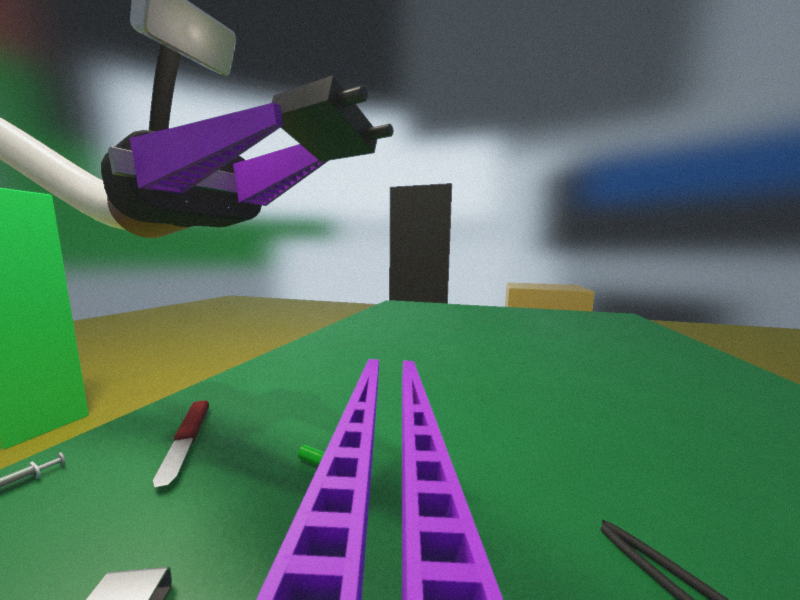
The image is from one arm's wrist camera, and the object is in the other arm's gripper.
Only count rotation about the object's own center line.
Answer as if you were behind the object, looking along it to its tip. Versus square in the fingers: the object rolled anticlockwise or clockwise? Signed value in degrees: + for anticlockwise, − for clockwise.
18
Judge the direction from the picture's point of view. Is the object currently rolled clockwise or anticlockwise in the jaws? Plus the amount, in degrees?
18 degrees clockwise
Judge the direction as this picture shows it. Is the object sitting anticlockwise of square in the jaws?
No
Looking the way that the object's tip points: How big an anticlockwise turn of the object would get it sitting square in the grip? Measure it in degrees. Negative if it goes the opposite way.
-18
